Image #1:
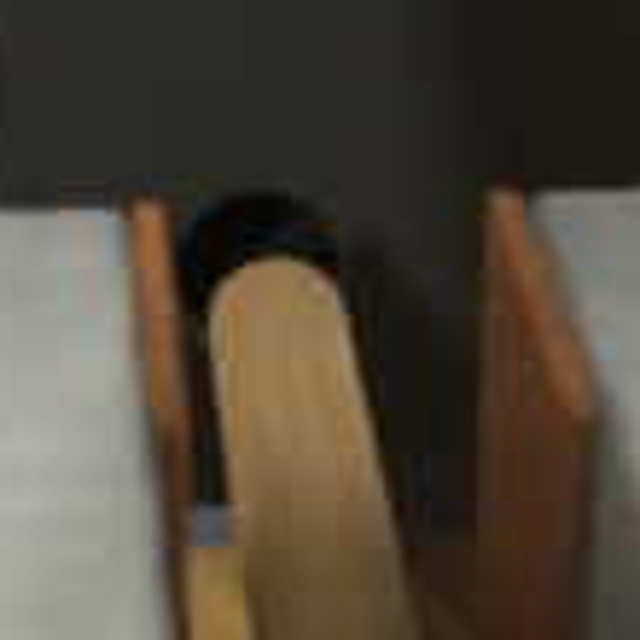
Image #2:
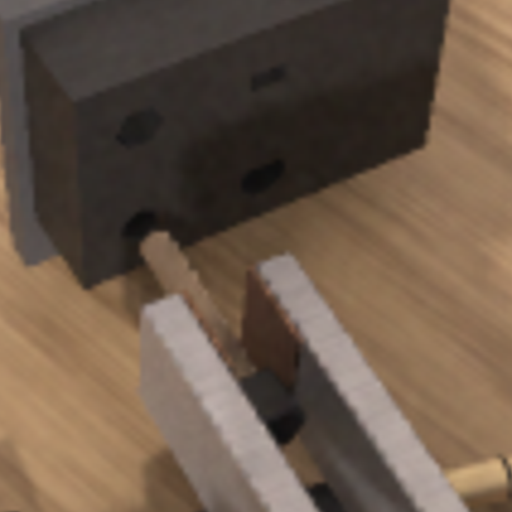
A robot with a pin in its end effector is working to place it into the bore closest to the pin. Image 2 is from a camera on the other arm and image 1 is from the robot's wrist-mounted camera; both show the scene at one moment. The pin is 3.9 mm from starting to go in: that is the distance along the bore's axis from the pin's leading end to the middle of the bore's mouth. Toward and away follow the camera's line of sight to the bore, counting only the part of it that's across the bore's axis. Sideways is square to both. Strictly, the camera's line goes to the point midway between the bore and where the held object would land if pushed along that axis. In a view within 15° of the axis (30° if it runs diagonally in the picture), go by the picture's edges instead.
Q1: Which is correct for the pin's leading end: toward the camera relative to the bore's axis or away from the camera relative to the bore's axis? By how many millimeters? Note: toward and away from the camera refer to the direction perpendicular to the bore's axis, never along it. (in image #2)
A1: away, 0.2 mm
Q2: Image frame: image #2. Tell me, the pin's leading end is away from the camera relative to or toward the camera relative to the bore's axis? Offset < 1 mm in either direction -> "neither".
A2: neither
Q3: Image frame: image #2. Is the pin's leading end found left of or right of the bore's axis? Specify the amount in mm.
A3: right, 0.1 mm
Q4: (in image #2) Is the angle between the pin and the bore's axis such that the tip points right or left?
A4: right
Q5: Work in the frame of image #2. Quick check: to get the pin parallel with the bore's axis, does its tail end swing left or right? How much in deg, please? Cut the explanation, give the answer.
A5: right, 2°
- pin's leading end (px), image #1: (275, 321)
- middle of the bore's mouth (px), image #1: (258, 274)
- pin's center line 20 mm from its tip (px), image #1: (326, 595)
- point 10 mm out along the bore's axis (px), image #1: (292, 390)
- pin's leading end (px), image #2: (155, 243)
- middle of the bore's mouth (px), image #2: (141, 226)
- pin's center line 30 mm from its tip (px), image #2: (249, 391)
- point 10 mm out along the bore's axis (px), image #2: (173, 271)
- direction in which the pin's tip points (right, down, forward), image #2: [-0.45, -0.75, 0.48]
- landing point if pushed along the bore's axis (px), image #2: (142, 226)
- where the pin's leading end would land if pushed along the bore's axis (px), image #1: (263, 277)
